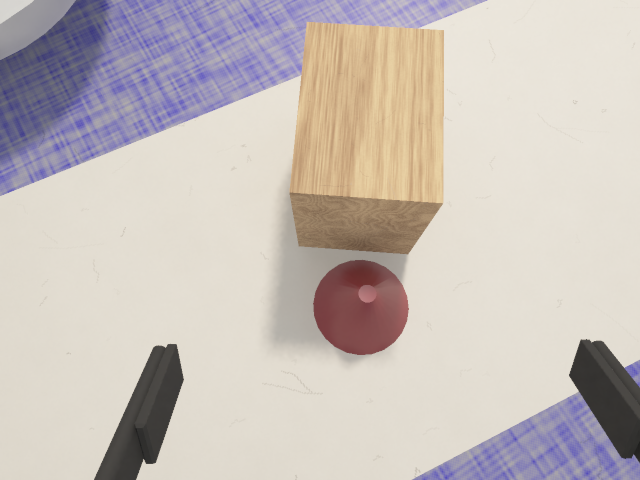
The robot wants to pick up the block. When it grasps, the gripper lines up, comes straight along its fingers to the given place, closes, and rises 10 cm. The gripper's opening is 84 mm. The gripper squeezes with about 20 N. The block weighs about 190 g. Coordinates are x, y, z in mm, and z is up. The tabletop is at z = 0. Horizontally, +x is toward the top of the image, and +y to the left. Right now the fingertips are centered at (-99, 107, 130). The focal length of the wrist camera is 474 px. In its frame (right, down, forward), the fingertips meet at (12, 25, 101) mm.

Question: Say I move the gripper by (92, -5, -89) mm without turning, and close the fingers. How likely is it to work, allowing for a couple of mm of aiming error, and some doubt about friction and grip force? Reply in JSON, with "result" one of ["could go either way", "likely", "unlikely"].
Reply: {"result": "likely"}

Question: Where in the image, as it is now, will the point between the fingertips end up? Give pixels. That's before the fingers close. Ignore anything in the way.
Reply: (358, 157)

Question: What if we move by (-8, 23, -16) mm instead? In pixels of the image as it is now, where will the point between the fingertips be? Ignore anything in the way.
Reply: (275, 395)

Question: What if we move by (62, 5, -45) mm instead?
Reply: (341, 177)
